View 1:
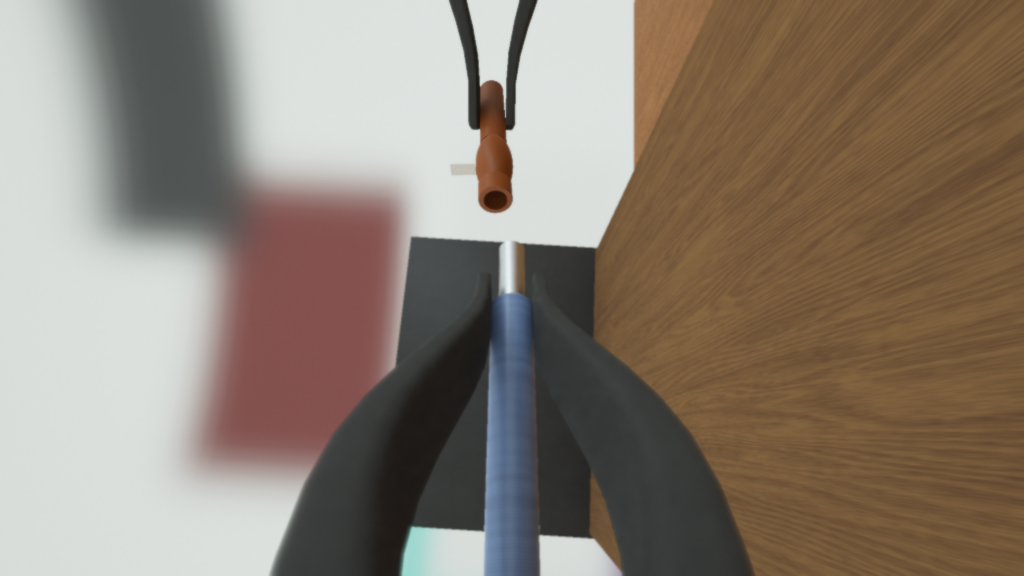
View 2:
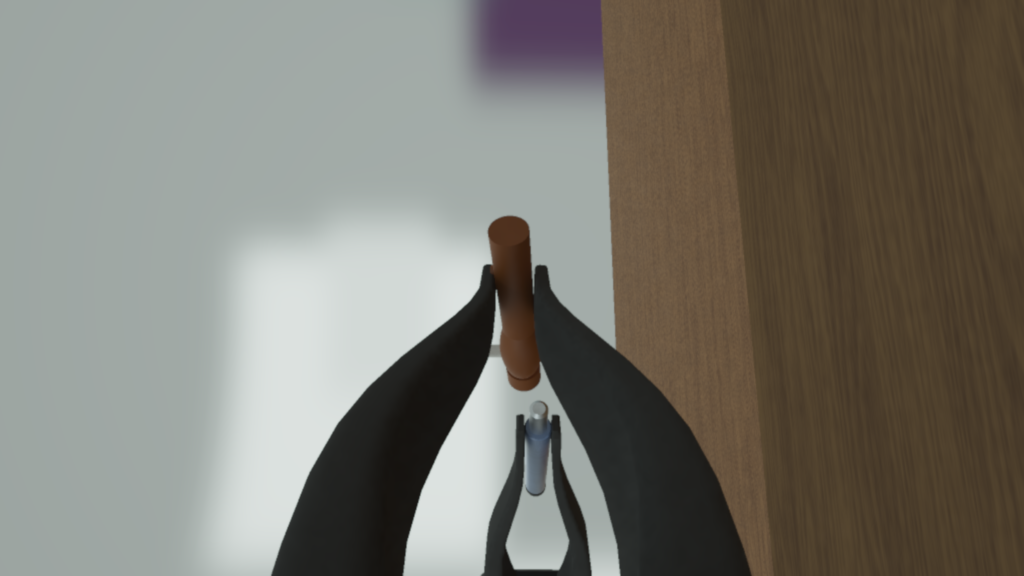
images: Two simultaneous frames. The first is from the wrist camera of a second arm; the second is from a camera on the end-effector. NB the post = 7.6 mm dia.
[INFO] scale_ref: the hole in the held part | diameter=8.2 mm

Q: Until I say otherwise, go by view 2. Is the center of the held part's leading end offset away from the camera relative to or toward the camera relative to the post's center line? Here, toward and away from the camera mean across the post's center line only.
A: away
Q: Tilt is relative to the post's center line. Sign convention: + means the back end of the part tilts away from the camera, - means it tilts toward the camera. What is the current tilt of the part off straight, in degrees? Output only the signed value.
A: +4
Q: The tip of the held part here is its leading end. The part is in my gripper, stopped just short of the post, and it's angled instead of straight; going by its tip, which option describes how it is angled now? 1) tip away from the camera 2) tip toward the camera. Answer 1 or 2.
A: 2
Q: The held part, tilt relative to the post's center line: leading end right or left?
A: right
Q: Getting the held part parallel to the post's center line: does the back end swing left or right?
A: right
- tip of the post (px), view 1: x=512, y=246
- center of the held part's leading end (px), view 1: x=495, y=200
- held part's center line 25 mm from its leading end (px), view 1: x=493, y=157
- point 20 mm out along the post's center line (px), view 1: x=512, y=201
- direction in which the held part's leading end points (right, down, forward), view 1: [0.04, 0.74, -0.67]
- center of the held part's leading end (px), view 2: x=524, y=376
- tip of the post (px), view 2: x=538, y=408
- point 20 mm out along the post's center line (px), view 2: x=539, y=388
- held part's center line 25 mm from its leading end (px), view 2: x=520, y=339
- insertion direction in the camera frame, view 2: [0.03, 0.55, 0.84]
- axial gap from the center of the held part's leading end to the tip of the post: 23.5 mm
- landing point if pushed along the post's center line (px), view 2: x=524, y=401
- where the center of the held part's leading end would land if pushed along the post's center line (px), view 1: x=494, y=252
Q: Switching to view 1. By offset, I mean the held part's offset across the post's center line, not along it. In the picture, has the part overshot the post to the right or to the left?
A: It has overshot to the left.
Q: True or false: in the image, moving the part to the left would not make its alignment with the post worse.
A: False
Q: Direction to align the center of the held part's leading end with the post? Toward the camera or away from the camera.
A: toward
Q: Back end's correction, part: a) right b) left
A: a
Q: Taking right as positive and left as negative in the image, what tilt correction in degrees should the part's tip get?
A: -2°
